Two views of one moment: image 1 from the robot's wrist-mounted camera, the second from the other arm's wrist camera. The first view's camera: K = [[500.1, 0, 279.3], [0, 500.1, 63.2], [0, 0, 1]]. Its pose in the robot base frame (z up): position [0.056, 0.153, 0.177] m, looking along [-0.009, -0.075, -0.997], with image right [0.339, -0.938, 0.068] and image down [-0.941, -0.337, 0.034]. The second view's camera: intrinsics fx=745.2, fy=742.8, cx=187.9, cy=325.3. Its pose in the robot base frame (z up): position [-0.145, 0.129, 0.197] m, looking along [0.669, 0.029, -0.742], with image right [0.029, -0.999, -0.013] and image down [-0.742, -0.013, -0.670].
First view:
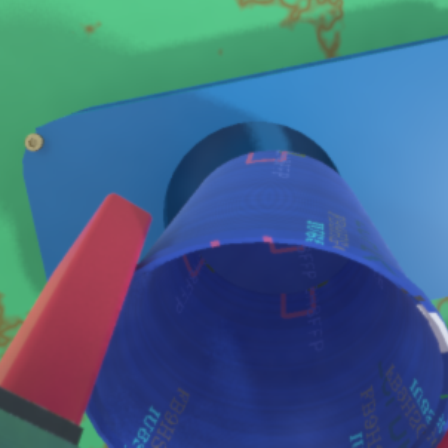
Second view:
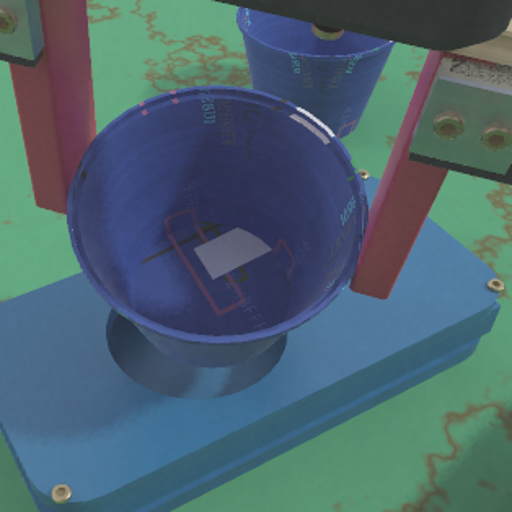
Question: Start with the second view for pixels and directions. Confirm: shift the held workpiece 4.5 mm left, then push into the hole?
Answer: Not yet. Swing the held workpiece's rear end 19° away from the camera, pivoting on its leading end. Then make that move, and slide it straight in.
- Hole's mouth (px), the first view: (256, 213)
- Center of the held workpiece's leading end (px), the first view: (275, 226)
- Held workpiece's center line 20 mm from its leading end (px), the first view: (272, 280)
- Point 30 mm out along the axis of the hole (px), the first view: (259, 254)
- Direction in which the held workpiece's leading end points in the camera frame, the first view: [0.03, -0.34, 0.94]
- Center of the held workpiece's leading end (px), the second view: (211, 292)
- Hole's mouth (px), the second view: (196, 326)
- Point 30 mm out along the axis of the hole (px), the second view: (196, 254)
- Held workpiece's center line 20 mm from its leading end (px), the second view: (213, 260)
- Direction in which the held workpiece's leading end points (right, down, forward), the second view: [0.00, 0.39, 0.92]
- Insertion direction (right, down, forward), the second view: [0.01, 0.67, 0.74]
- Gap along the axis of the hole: 13.0 mm
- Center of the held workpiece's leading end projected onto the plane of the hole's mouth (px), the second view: (211, 321)
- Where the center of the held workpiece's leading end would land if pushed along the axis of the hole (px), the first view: (272, 211)
